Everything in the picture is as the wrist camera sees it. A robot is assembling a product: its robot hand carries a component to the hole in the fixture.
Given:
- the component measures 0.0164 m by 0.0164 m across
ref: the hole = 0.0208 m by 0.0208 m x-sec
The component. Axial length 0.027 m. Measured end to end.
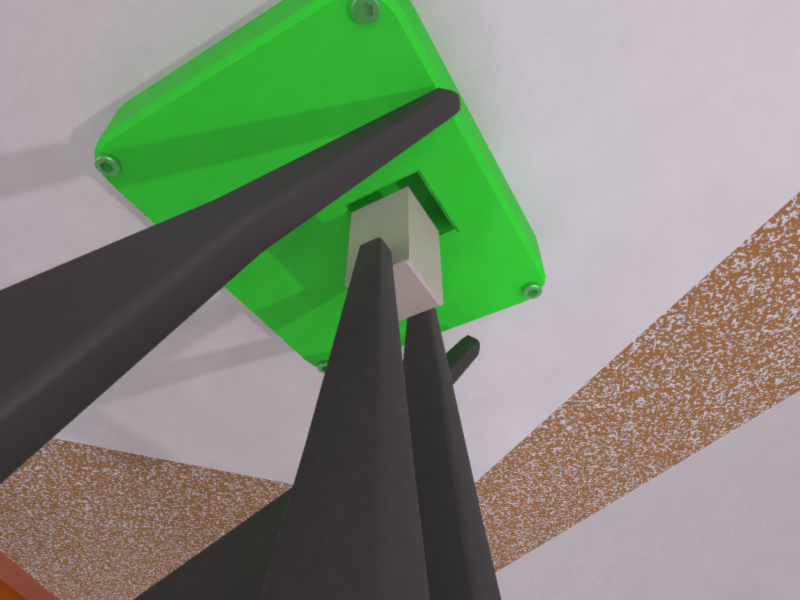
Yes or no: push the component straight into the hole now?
Yes. It's lined up and straight, so guide it straight in.
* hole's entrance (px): (400, 220)
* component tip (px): (395, 221)
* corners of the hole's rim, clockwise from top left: (345, 208), (417, 174), (454, 231), (386, 260)
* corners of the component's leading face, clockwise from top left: (351, 211), (407, 185), (438, 230), (384, 253)
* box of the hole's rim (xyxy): [345, 174, 454, 260]
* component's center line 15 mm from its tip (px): (395, 260)
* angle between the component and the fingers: 0 degrees
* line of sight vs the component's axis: 39 degrees
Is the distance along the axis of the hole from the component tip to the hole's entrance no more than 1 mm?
yes
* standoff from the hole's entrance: 0 mm
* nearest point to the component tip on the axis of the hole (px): (400, 220)
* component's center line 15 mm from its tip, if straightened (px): (395, 260)
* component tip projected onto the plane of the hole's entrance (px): (395, 220)
